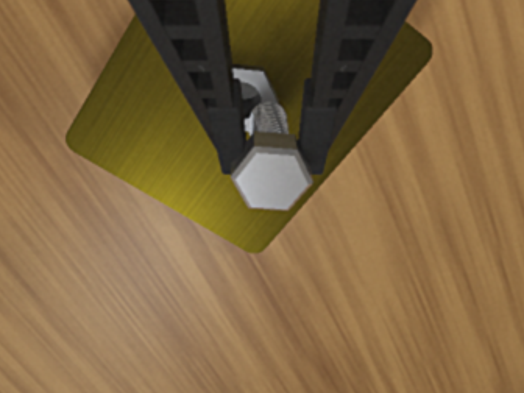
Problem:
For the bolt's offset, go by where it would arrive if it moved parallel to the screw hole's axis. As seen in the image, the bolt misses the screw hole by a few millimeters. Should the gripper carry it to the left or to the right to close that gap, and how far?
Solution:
To the left, 8 mm
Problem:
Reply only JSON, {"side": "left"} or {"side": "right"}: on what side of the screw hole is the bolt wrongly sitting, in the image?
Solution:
{"side": "right"}
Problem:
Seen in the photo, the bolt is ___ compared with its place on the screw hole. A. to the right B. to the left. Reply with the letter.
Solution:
A
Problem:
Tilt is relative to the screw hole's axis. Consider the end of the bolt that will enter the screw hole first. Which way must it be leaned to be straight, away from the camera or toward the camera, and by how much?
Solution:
Away from the camera, 3°
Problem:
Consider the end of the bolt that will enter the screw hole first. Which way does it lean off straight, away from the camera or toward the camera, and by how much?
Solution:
Toward the camera, 3°
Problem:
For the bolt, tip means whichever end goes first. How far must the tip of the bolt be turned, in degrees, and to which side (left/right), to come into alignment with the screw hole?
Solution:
2 degrees, right
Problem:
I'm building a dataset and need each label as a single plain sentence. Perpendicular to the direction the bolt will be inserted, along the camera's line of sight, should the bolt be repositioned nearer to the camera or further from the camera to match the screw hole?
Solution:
It should be repositioned nearer to the camera.
